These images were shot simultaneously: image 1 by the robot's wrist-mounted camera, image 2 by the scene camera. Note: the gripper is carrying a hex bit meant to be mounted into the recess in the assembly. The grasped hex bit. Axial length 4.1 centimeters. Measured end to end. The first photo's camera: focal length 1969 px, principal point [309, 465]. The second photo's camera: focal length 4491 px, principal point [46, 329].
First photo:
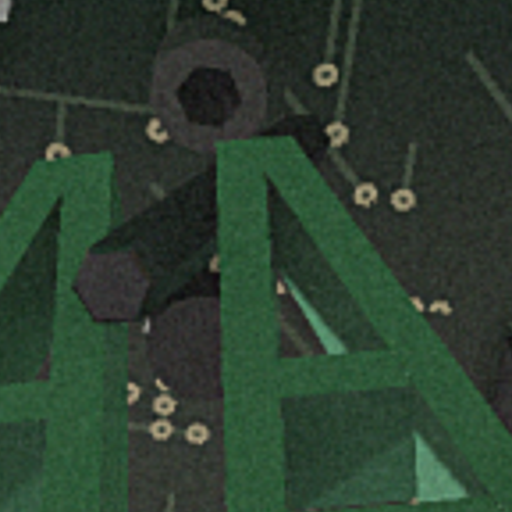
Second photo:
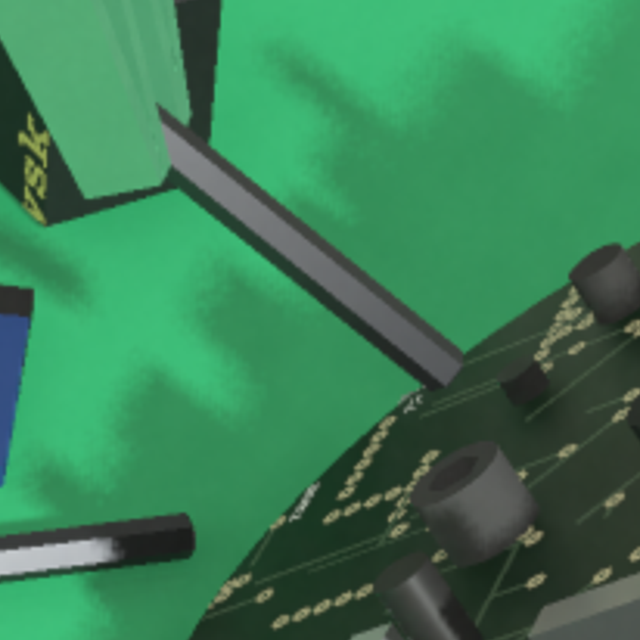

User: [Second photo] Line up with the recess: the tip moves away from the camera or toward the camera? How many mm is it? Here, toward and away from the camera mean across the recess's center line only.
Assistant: 5 mm toward
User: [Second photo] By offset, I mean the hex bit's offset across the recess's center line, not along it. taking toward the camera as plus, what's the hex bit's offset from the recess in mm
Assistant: -5 mm
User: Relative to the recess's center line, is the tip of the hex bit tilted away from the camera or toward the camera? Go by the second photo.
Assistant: away
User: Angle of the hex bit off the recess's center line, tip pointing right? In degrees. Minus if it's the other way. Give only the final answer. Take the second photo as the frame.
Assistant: 15
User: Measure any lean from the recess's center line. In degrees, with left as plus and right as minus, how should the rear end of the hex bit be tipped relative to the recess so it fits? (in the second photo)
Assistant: -15°
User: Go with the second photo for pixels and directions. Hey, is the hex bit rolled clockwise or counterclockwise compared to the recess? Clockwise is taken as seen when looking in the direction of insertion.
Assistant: counterclockwise
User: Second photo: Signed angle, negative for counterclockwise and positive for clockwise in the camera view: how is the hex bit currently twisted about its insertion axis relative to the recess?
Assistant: -13°
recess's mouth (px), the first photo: [209, 96]
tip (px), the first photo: [303, 141]
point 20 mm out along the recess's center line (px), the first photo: [203, 217]
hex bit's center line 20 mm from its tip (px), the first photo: [228, 198]
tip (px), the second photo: [448, 372]
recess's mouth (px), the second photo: [453, 473]
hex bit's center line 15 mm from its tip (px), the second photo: [292, 247]
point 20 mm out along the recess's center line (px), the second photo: [295, 243]
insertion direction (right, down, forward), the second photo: [0.56, 0.78, 0.27]
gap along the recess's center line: 5 mm
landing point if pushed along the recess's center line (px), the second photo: [484, 425]
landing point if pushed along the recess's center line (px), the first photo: [301, 115]
